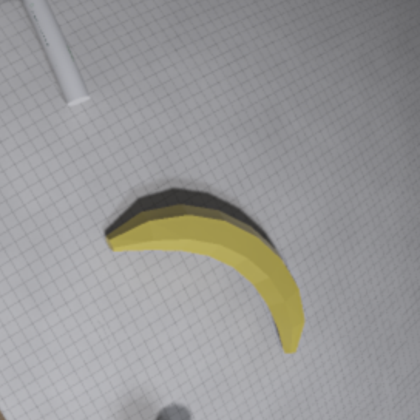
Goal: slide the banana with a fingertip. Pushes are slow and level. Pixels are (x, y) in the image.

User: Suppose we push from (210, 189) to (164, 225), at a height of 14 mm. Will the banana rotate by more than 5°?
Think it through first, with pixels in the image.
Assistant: In the image, it goes mostly left.
The center of mass is at (235, 260).
The push's line passes above the center of mass.
Pushing left, above the center of mass, turns it counterclockwise.
Answer: Yes.
